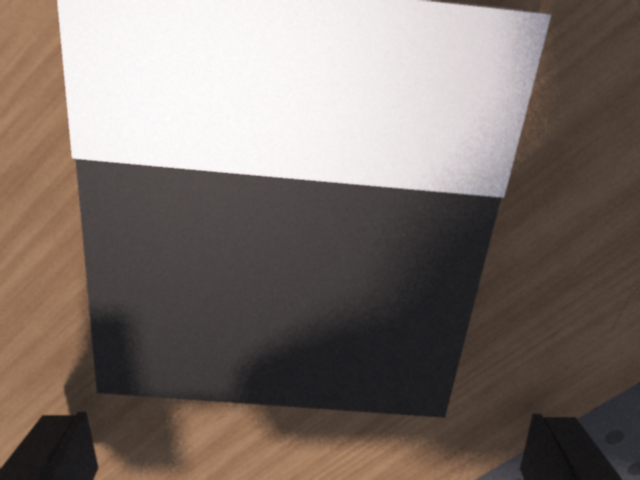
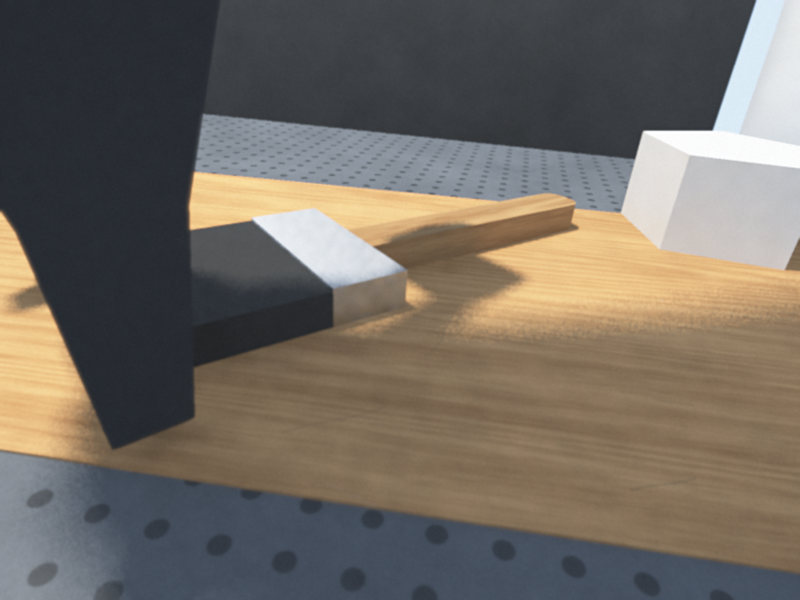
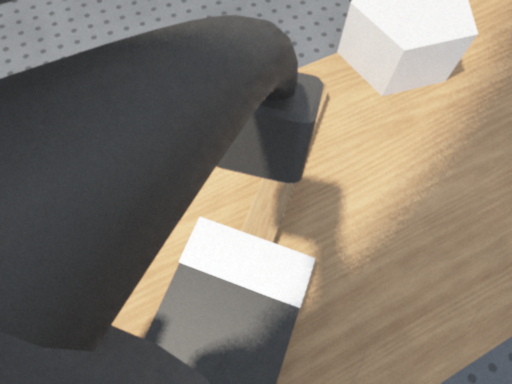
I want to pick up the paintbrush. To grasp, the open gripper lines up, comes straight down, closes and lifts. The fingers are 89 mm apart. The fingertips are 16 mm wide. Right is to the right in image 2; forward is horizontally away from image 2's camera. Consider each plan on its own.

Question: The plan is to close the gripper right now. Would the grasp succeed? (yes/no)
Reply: no

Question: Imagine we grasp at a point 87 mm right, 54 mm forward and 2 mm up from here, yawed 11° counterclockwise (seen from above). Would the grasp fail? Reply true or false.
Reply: true

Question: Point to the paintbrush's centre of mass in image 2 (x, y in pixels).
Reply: [346, 254]

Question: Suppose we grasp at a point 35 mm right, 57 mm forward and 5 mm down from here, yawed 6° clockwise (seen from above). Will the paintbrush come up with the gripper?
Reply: No

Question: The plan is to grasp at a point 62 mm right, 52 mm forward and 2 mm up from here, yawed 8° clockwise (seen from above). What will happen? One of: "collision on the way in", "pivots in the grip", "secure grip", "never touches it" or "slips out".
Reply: secure grip

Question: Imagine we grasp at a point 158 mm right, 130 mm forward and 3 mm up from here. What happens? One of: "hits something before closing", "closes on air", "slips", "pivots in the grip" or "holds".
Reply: hits something before closing
